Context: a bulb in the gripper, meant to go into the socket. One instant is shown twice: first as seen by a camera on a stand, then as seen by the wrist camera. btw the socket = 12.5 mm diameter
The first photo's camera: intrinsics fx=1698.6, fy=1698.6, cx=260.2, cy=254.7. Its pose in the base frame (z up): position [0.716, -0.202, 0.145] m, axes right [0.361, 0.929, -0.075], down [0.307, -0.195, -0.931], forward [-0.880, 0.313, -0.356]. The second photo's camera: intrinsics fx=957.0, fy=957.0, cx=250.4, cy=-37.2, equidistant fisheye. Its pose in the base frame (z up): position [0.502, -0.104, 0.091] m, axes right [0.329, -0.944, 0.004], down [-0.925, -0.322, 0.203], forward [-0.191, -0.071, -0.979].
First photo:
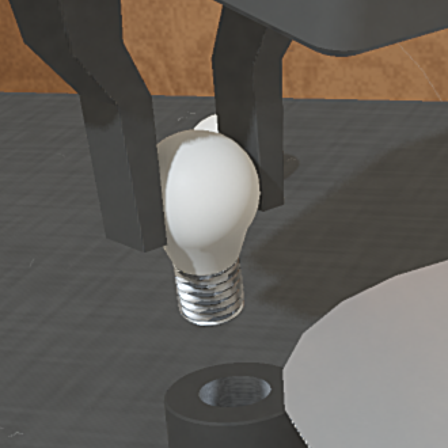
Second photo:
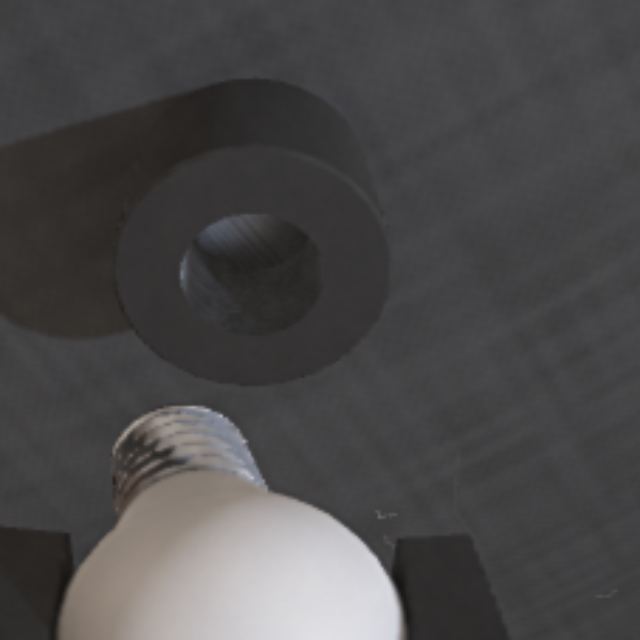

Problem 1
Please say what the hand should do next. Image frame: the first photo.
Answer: Tilt the bulb's rear end 16° away from the camera, pivoting on its leading end. Move the bulb 2.6 mm right and 13.7 mm towards the camera. Then guide it straight in.
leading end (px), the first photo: (212, 307)
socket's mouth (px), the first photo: (234, 391)
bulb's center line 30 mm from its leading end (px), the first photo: (194, 168)
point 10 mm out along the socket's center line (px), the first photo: (229, 338)
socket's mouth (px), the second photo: (252, 276)
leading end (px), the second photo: (179, 461)
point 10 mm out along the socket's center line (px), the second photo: (253, 340)
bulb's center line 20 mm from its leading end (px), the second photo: (217, 600)
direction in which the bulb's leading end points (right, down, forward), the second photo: [-0.19, 0.01, 0.98]
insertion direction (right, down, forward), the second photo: [0.00, -0.20, 0.98]
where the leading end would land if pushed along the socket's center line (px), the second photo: (186, 388)
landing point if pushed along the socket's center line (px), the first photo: (217, 360)
